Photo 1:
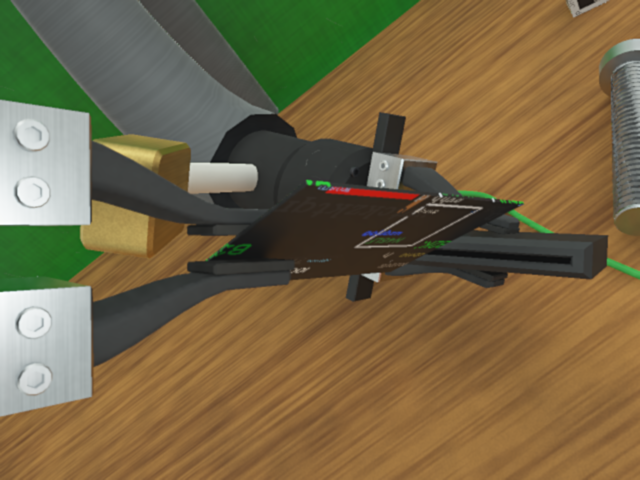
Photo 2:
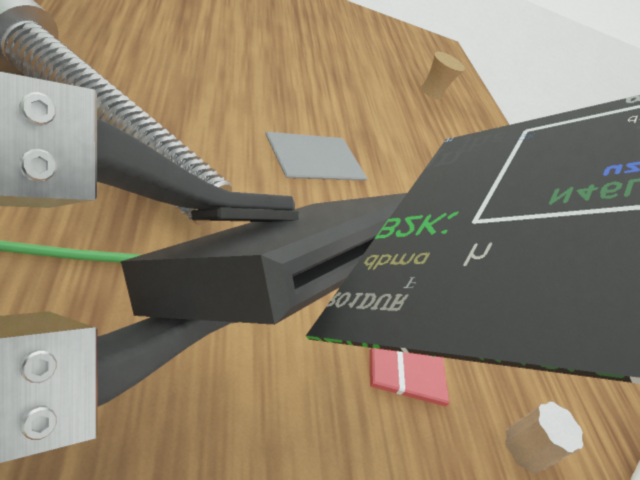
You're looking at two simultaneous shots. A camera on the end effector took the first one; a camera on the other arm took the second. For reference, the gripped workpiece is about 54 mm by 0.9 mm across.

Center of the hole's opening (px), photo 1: [478, 255]
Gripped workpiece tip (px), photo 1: [450, 240]
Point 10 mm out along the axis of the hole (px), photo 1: [467, 258]
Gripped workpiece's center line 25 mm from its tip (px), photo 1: [403, 241]
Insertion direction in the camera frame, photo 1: [0.58, -0.06, 0.81]
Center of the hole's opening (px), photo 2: [378, 242]
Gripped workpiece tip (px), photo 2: [387, 223]
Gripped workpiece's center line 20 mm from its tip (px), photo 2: [490, 213]
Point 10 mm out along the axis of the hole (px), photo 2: [424, 240]
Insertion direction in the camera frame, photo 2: [-0.81, 0.05, 0.59]
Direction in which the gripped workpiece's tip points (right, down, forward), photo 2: [-0.68, 0.06, 0.73]
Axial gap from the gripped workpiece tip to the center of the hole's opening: 7 mm
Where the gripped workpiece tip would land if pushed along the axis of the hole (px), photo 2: [356, 225]
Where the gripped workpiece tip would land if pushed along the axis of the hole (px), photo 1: [457, 239]
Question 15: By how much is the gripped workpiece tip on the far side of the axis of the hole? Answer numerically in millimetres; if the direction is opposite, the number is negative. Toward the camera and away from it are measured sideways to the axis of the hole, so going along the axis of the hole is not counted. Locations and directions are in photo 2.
-8
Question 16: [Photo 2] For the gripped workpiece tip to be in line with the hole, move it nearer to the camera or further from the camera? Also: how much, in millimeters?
8 mm further
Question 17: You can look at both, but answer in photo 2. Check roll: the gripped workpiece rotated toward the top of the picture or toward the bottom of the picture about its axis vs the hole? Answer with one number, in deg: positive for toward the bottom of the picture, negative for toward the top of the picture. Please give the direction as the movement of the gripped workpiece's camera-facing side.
27.2
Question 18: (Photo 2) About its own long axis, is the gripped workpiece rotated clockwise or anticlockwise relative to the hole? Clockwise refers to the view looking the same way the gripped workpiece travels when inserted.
Anticlockwise
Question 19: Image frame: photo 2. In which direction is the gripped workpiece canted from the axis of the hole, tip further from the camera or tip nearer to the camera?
Further
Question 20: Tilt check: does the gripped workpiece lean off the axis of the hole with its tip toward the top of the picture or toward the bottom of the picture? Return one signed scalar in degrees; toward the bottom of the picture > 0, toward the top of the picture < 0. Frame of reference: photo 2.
0.7
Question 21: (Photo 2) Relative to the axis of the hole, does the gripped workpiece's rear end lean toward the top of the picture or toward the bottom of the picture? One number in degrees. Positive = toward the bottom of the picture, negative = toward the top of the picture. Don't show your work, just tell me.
-0.7
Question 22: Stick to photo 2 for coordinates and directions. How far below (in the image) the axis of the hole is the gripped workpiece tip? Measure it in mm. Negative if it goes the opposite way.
-4
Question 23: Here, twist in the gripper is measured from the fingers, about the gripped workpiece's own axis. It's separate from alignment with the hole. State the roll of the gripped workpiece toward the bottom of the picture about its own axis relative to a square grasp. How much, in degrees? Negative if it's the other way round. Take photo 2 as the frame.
24.6
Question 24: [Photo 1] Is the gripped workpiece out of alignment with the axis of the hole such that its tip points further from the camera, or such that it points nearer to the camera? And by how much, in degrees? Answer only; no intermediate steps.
9.5 degrees nearer
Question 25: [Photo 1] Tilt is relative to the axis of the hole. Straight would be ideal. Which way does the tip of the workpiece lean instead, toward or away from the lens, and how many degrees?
Toward the lens, 9.5°
